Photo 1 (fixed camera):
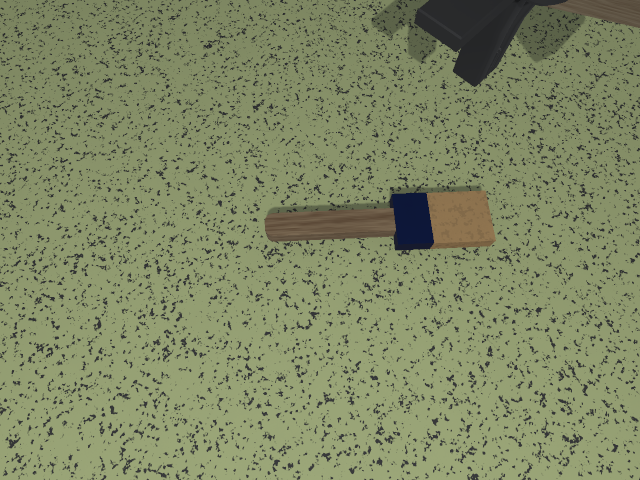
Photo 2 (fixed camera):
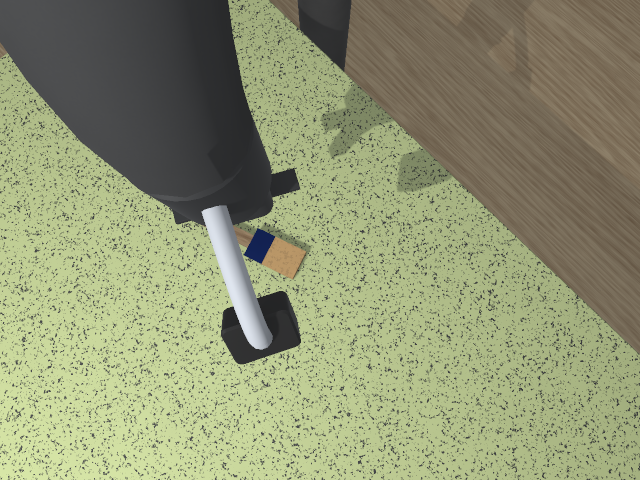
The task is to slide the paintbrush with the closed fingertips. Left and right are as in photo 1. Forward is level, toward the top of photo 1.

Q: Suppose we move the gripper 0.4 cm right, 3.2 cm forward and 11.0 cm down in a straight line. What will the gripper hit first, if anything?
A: Nothing
